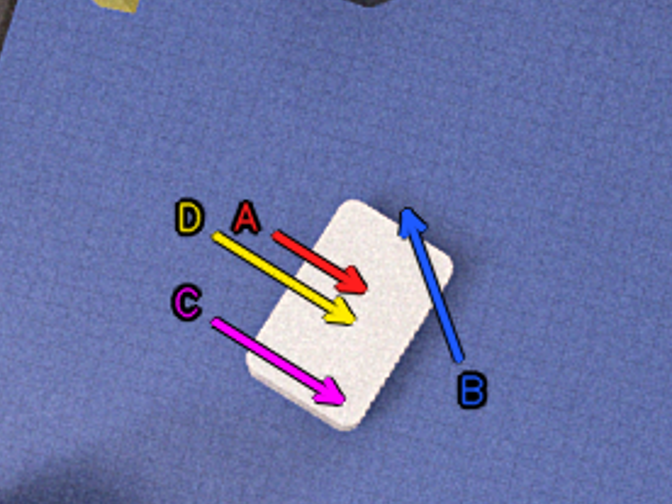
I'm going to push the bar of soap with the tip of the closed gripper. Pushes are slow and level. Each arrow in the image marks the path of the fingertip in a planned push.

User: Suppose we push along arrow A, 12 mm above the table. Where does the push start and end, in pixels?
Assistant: From (276, 235) to (361, 288)

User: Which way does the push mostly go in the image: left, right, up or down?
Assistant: right

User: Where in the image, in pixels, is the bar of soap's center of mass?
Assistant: (349, 316)

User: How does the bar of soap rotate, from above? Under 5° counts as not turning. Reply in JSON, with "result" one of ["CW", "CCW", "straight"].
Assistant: {"result": "CW"}
